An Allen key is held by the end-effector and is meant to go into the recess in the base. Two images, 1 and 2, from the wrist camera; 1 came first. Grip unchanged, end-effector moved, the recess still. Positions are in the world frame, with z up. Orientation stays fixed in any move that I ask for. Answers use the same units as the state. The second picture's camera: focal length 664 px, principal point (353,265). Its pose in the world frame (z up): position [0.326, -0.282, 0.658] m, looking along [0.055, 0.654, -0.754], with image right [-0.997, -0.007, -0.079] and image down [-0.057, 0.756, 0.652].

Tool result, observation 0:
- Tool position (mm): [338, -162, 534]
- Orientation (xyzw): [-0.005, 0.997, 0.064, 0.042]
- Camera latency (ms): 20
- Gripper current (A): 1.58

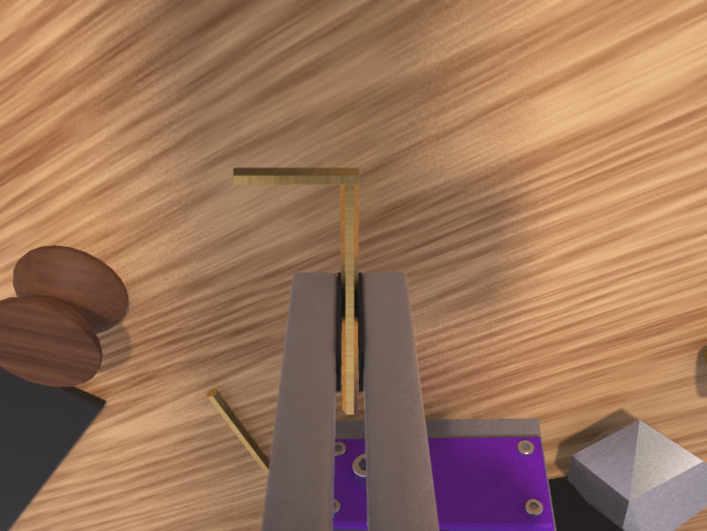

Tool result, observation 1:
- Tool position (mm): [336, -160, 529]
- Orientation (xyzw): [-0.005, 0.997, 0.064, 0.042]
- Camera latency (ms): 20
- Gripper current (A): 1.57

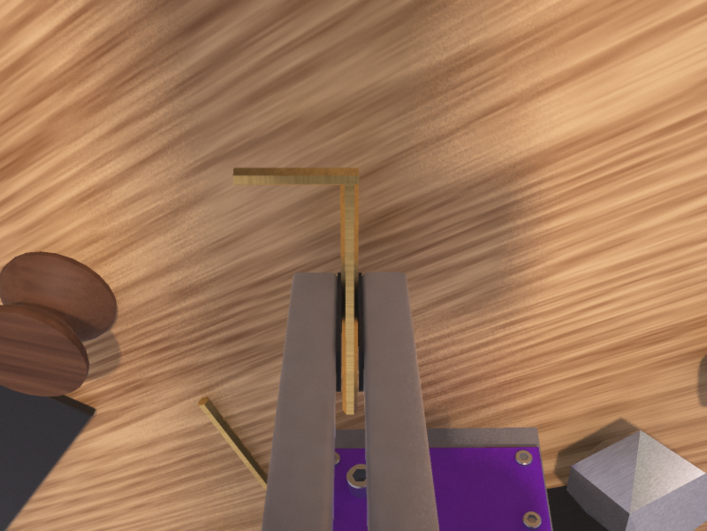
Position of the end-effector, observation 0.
[338, -162, 534]
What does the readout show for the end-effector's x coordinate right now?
336 mm
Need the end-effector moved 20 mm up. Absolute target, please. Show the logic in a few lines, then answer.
Now at [336, -160, 529]
Move by [0, 0, 20]
x: 336 + 0 = 336
y: -160 + 0 = -160
z: 529 + 20 = 549
Final answer: [336, -160, 549]
